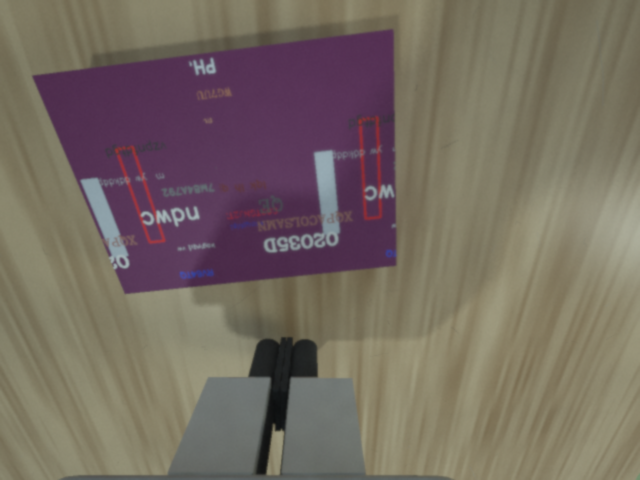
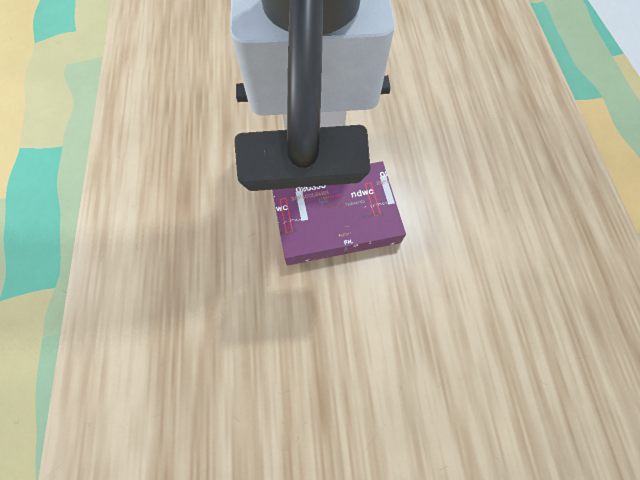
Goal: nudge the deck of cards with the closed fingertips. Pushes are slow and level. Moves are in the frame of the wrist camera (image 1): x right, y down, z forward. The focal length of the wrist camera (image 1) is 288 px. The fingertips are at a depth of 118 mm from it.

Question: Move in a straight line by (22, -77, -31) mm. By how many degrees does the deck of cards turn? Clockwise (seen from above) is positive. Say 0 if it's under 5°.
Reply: -41
